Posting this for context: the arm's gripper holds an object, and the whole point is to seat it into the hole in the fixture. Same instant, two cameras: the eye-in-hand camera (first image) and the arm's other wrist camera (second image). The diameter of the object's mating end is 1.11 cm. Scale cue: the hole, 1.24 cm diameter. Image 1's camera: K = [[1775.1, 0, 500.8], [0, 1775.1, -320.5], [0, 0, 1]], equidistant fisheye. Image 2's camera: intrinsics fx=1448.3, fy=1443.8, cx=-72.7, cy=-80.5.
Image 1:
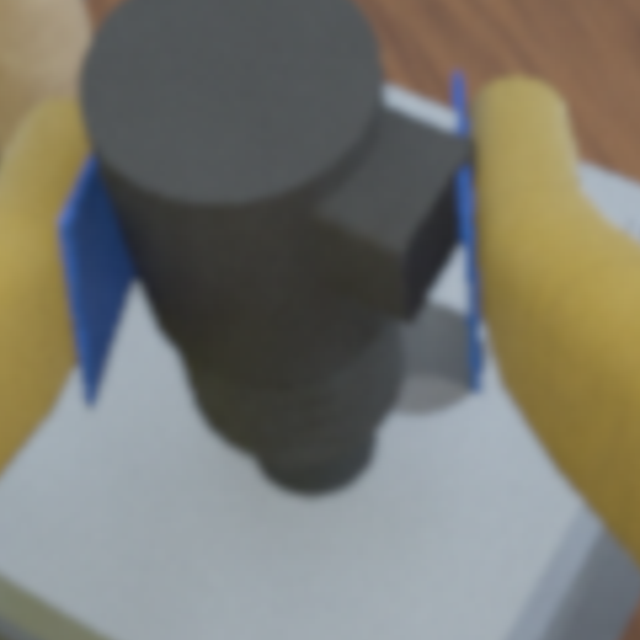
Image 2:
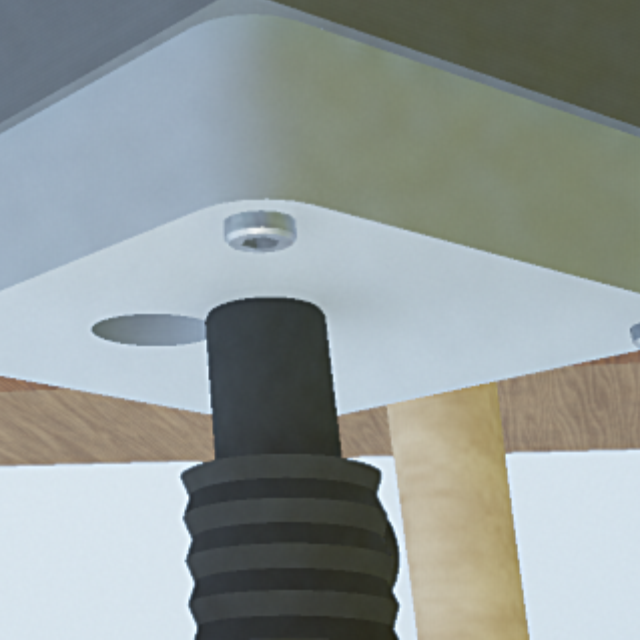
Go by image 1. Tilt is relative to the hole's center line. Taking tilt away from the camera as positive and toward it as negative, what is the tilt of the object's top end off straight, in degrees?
-3°
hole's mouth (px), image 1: (417, 356)
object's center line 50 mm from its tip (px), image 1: (237, 114)
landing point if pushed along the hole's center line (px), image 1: (314, 445)
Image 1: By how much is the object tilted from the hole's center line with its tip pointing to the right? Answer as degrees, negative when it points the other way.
+1
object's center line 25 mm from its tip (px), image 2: (292, 606)
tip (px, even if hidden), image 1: (314, 443)
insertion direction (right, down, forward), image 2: [0.04, -0.86, 0.50]
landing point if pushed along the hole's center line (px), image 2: (264, 310)
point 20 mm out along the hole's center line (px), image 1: (406, 233)
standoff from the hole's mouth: 0.04 cm
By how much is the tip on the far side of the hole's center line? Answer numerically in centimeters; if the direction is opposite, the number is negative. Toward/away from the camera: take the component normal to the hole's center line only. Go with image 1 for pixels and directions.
-0.78
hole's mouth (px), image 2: (153, 330)
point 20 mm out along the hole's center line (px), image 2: (161, 547)
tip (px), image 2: (264, 314)
